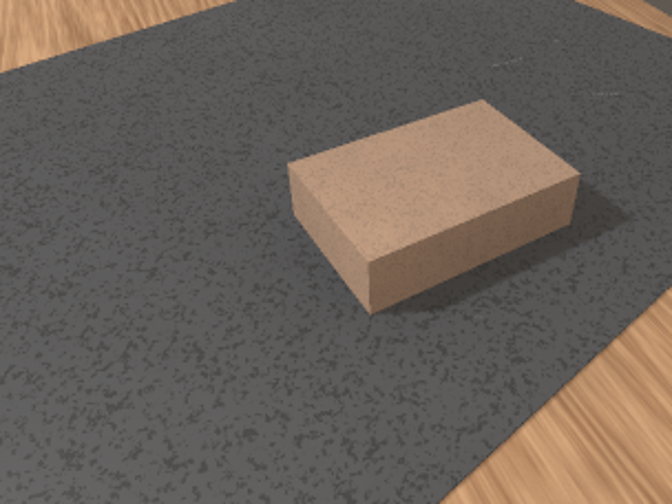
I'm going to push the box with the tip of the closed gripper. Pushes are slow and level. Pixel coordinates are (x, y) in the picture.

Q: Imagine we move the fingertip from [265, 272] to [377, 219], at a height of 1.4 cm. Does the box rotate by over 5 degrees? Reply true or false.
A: false
